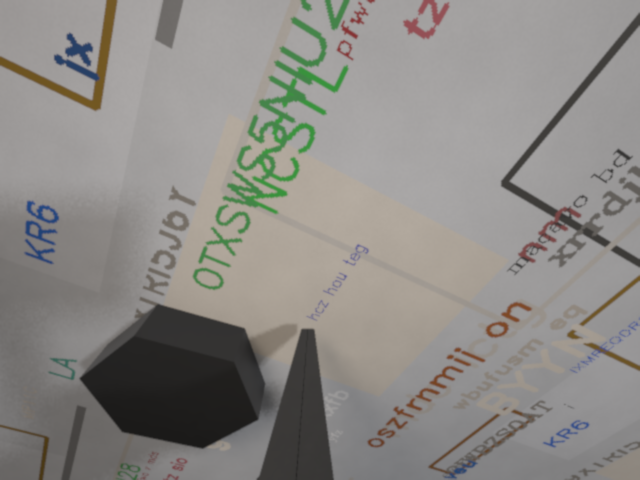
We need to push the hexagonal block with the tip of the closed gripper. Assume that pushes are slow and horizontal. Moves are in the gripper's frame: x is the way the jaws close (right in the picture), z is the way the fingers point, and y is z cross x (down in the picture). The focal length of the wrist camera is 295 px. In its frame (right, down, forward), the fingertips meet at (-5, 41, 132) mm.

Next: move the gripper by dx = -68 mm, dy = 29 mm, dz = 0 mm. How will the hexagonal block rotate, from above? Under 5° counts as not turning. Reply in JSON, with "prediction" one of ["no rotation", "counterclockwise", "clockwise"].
{"prediction": "counterclockwise"}
